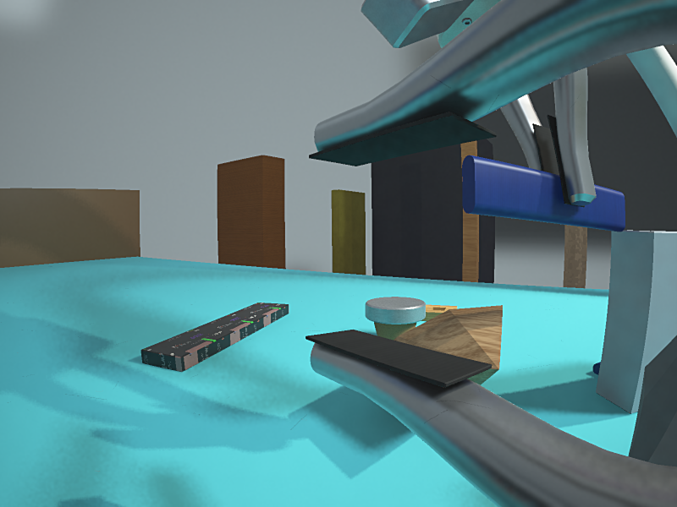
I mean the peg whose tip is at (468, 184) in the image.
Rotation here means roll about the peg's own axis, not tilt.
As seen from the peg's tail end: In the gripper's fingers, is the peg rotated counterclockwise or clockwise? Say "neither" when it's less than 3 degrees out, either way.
counterclockwise
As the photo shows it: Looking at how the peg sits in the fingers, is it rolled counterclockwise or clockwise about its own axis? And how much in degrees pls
9 degrees clockwise
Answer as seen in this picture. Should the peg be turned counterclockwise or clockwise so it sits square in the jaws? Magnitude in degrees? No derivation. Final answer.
9 degrees counterclockwise
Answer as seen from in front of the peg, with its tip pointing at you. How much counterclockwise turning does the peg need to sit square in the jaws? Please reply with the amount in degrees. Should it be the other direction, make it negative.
9
